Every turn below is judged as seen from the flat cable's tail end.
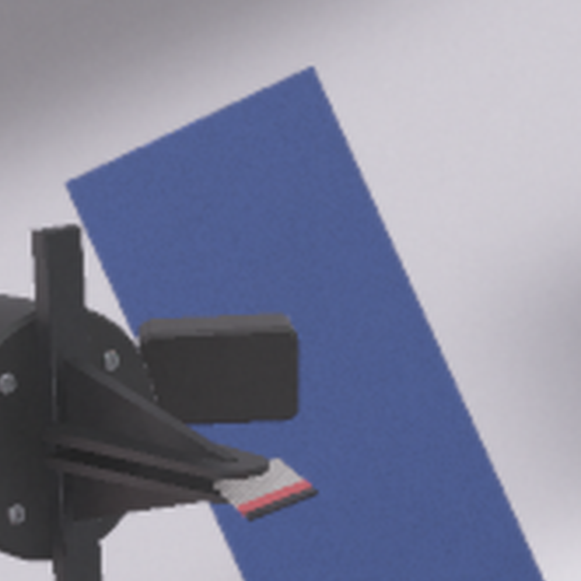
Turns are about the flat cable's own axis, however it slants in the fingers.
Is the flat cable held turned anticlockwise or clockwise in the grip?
Clockwise
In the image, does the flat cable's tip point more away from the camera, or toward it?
Toward
